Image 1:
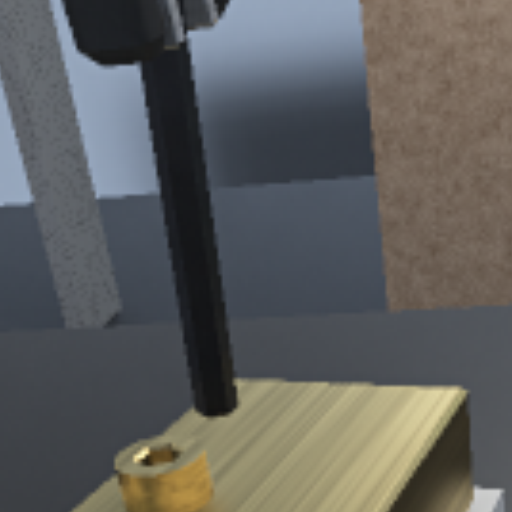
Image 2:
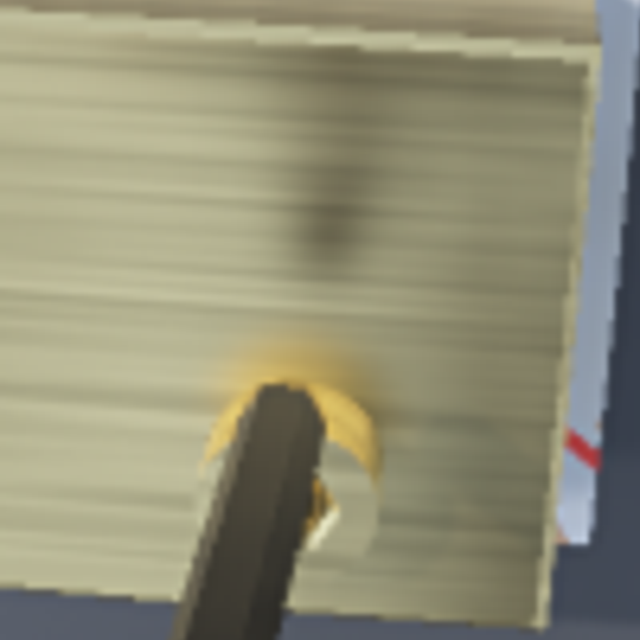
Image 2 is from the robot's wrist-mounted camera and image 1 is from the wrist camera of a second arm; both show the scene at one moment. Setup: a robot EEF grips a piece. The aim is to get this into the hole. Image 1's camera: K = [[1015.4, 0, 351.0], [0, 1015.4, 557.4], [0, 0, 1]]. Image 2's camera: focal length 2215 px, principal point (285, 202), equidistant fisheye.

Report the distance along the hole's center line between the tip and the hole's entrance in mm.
7.2 mm
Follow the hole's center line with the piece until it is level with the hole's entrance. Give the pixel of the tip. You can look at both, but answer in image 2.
(293, 368)
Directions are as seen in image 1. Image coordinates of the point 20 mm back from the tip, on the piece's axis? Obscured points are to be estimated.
(194, 257)
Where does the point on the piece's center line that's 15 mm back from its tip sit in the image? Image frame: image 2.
(253, 530)
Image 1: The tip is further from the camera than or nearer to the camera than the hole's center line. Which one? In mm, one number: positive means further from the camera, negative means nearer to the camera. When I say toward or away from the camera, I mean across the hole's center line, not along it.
-6.0
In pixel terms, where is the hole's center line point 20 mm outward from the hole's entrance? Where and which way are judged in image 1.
(127, 314)
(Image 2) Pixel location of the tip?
(283, 418)
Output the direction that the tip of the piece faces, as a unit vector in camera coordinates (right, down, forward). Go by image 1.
[0.07, 0.86, 0.51]
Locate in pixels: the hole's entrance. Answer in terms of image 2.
(286, 508)
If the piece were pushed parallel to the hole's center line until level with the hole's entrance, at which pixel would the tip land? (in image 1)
(226, 460)
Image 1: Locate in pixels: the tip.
(217, 410)
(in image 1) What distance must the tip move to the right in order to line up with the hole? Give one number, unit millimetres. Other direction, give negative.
-8.8
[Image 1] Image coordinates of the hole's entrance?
(159, 454)
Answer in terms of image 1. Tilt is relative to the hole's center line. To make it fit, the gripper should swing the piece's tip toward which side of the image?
Right
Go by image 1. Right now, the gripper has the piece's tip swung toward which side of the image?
Left
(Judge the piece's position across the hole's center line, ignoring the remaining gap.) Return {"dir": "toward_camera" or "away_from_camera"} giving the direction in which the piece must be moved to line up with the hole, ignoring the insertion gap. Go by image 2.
{"dir": "away_from_camera"}
